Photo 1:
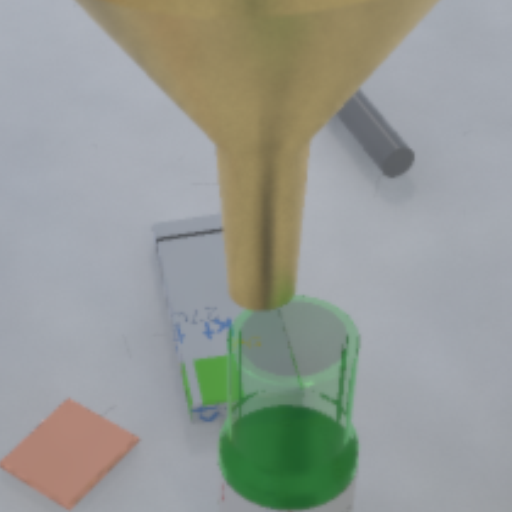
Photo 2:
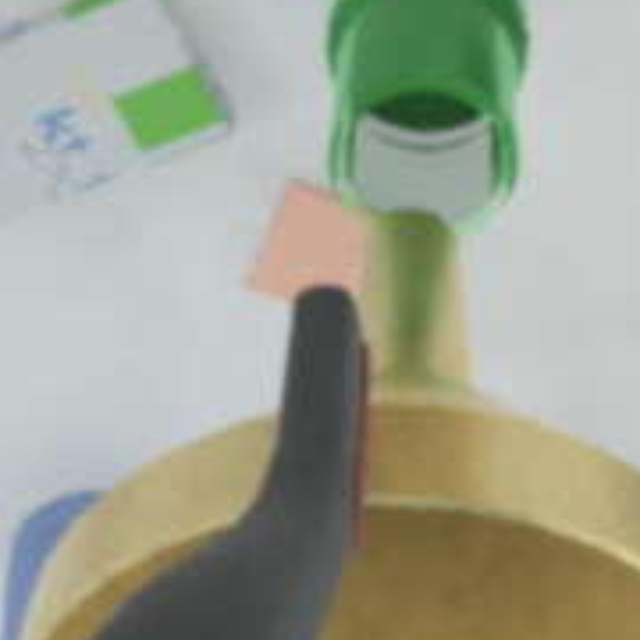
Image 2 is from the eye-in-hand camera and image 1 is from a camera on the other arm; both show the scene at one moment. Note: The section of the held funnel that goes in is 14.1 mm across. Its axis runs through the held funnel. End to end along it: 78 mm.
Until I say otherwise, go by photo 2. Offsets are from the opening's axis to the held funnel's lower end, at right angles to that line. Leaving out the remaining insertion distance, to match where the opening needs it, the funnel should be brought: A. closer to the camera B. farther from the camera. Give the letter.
A
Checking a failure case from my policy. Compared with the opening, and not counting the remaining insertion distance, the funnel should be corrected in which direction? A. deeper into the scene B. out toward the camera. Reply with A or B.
B
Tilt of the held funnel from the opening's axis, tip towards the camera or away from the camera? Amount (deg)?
1° towards
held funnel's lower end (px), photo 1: (261, 288)
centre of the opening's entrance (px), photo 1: (292, 337)
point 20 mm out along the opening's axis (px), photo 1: (297, 248)
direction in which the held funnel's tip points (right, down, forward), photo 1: [0.15, 0.64, 0.75]
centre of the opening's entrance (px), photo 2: (423, 164)
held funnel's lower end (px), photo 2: (410, 250)
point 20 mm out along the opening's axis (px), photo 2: (420, 257)
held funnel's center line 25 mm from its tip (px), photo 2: (406, 383)
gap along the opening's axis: 9.4 mm
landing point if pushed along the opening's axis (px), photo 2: (412, 207)
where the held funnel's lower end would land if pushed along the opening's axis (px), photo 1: (261, 328)
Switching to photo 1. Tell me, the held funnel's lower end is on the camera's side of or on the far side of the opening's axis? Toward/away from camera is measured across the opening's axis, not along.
far side
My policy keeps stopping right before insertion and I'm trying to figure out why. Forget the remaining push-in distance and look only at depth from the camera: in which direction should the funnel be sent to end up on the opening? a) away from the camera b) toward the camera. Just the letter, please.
b
